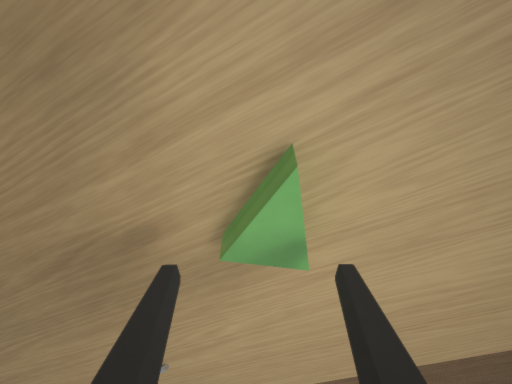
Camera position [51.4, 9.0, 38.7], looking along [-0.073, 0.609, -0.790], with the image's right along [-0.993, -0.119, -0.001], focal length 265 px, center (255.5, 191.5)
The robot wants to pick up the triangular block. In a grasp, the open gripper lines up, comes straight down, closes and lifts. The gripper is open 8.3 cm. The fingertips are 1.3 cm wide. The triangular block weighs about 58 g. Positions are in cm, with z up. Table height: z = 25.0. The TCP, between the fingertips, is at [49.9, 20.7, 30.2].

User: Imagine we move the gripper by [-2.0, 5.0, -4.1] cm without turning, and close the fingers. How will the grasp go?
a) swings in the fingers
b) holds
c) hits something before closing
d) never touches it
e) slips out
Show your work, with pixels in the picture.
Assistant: Open fingertips: [220, 267] and [328, 266]
Their height above the table: 1.2 cm
Way in: clear.
Between the pads: nothing. They close 0.7 cm to the side of it.
Answer: d

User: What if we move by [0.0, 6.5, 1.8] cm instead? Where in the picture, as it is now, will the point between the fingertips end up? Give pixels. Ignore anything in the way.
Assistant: [244, 358]
